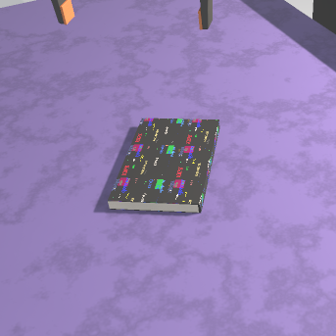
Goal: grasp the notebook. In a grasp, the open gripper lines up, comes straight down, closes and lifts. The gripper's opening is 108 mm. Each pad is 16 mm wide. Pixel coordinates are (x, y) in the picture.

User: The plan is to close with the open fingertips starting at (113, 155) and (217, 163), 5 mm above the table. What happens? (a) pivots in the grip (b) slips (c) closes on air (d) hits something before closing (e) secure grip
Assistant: e
